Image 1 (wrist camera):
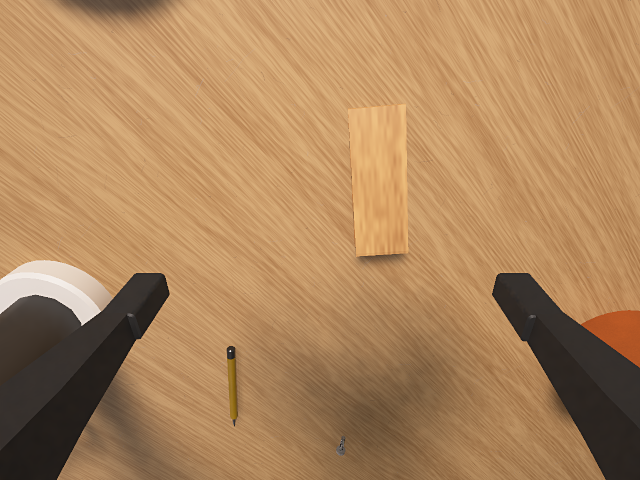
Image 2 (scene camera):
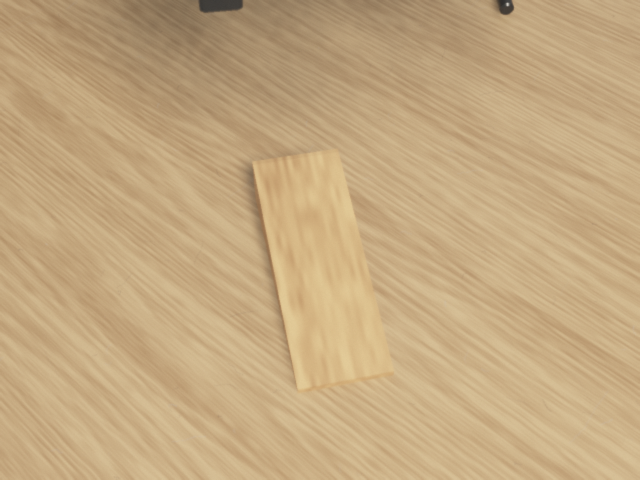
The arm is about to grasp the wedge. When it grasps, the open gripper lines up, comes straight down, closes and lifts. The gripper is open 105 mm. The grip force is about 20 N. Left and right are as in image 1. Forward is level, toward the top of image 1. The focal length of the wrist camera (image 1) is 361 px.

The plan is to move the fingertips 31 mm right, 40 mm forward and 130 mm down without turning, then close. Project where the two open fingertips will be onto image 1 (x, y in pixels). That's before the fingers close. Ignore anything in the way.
(294, 101) and (475, 98)

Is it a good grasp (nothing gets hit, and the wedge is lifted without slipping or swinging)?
No.
